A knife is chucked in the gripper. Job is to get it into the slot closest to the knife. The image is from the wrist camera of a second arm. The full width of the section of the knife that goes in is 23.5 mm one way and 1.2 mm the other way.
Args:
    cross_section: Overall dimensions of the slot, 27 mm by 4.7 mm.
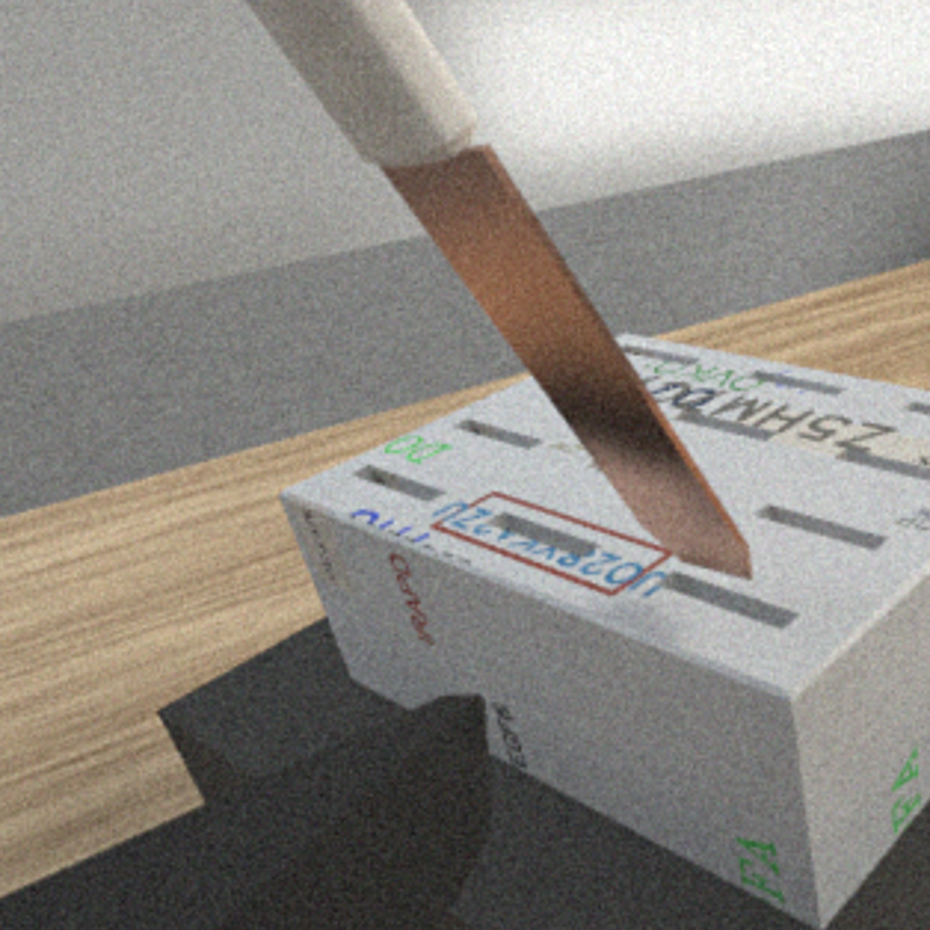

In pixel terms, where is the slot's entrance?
(725, 598)

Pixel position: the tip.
(716, 569)

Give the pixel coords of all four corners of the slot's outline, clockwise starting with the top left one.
(654, 584), (673, 570), (800, 614), (781, 630)

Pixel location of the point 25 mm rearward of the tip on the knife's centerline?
(637, 455)

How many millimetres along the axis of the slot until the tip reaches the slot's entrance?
5.7 mm

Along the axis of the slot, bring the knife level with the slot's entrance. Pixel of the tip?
(721, 599)

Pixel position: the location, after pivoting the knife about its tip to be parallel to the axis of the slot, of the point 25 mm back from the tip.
(693, 426)

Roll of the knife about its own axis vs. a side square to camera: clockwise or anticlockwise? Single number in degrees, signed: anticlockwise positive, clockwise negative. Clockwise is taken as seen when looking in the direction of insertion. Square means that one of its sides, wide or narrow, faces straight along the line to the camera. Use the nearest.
27

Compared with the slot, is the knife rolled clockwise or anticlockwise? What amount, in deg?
3° clockwise

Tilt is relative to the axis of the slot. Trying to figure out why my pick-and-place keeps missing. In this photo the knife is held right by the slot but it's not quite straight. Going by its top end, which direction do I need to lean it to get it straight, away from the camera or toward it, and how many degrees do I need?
Away from the camera, 8°

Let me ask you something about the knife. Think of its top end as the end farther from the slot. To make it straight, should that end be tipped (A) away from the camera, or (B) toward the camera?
A

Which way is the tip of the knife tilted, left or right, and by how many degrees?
Right, 20 degrees
